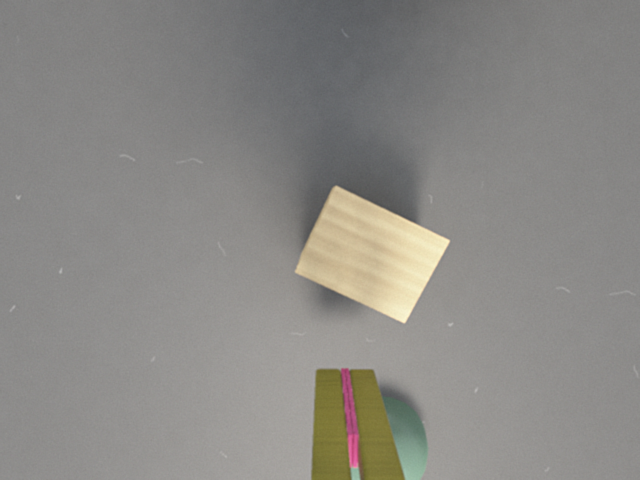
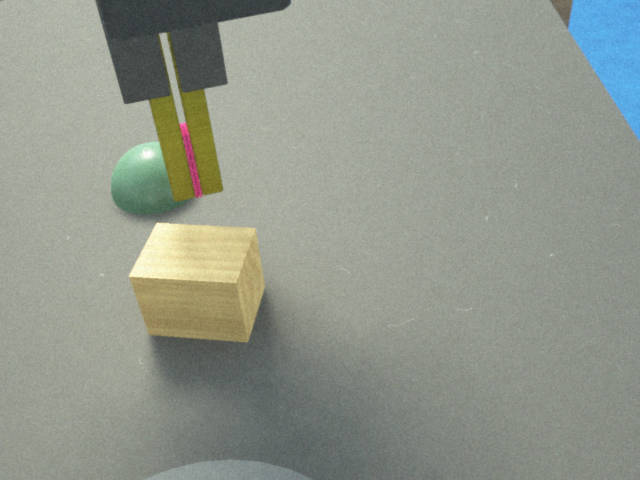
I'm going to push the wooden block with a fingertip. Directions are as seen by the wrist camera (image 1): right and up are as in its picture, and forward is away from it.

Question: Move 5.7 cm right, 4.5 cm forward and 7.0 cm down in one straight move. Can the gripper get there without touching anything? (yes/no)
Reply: no
